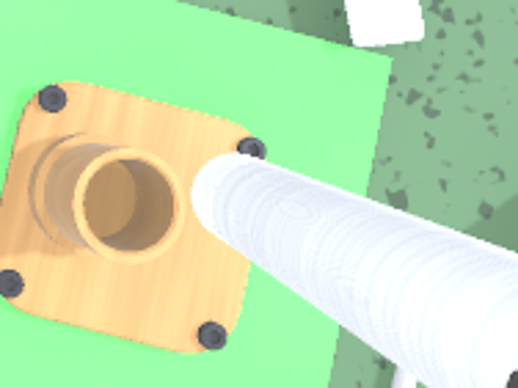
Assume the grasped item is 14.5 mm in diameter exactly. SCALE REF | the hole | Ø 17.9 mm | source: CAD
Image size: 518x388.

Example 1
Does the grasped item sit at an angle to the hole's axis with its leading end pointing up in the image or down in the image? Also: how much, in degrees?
up, 5.1°

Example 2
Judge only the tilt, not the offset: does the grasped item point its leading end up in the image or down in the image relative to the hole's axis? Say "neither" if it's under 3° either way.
up

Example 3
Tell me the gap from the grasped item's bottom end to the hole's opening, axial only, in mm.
27.7 mm

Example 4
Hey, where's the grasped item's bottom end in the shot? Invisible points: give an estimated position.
(234, 195)

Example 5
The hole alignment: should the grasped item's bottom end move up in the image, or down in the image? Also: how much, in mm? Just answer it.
down, 6.4 mm

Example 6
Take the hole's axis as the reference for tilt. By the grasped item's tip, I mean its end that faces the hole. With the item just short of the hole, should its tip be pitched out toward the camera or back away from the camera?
Out toward the camera

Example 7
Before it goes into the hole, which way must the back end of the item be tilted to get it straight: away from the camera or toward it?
The back end must be tilted 8.3° away from the camera.

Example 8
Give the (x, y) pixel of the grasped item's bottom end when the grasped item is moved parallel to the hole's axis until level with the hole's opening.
(172, 182)

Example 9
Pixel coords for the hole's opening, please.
(129, 205)

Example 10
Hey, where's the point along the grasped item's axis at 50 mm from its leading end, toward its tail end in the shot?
(347, 255)

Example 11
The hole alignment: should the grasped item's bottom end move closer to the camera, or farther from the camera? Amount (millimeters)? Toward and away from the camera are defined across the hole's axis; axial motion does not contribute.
closer, 7.2 mm

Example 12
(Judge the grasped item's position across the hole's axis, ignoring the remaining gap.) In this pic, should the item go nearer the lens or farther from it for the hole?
Nearer
